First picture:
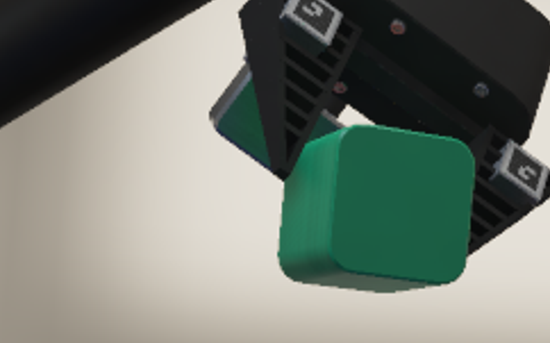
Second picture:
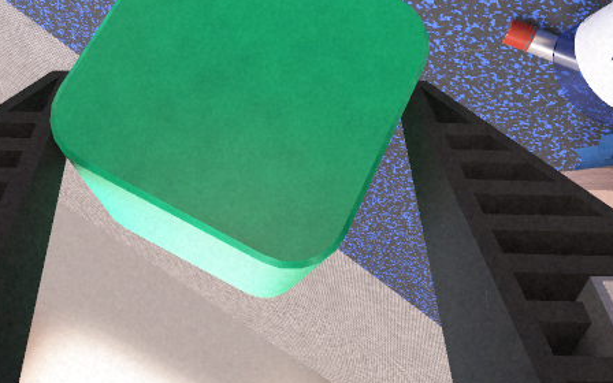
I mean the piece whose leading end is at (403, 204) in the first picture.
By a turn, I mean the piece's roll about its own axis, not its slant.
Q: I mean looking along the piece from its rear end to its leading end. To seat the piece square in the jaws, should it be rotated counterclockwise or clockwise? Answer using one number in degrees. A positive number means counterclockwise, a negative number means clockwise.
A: 26
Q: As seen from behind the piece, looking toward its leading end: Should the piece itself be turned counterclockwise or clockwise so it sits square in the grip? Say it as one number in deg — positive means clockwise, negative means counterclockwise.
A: -26
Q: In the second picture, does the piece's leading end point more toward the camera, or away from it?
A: away
